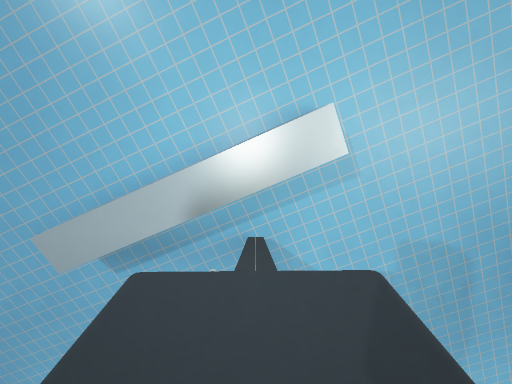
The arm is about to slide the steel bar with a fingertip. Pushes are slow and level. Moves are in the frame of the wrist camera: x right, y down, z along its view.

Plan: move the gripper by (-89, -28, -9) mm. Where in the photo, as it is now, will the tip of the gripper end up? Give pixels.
(106, 205)

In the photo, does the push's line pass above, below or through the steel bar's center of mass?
Below it

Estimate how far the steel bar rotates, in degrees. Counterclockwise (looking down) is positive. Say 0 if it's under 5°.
-18
